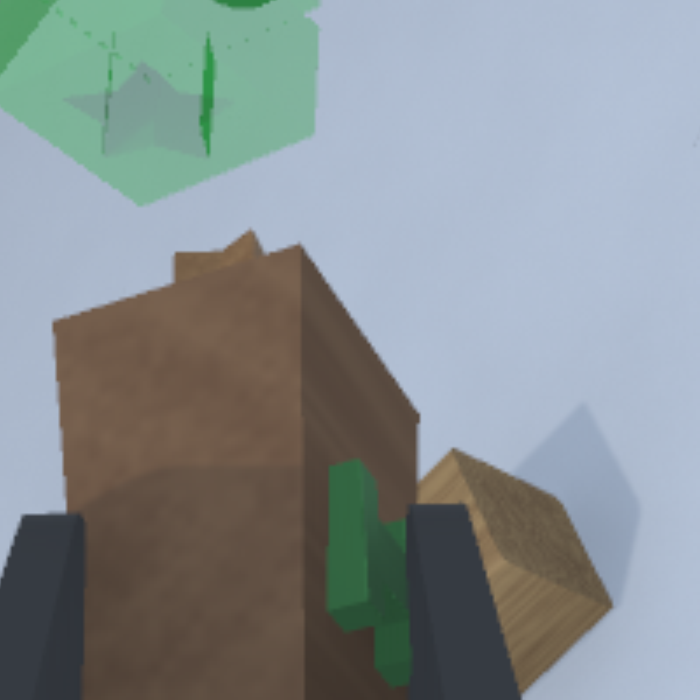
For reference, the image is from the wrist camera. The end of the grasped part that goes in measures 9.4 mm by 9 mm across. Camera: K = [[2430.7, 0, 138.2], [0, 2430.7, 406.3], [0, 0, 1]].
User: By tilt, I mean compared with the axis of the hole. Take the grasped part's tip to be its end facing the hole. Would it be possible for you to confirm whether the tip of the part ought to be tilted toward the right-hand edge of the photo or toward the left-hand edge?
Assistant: It ought to be tilted toward the right-hand edge.
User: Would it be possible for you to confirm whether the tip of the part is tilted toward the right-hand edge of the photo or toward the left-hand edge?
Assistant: It is tilted toward the left-hand edge.
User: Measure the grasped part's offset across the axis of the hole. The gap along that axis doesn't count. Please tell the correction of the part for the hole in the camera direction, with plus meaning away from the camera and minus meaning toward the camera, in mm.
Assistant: -5.6 mm
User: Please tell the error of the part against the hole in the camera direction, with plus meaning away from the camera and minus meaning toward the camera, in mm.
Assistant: +5.6 mm
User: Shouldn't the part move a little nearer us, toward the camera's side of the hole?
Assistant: Yes
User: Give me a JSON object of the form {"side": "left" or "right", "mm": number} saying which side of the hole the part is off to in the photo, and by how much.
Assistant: {"side": "right", "mm": 6.7}
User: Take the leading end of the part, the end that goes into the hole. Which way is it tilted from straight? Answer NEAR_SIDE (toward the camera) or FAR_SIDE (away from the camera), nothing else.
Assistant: FAR_SIDE
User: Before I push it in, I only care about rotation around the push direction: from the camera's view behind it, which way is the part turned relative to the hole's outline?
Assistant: Clockwise
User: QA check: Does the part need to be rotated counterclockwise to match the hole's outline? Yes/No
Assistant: Yes
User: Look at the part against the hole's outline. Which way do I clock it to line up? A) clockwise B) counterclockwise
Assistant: B
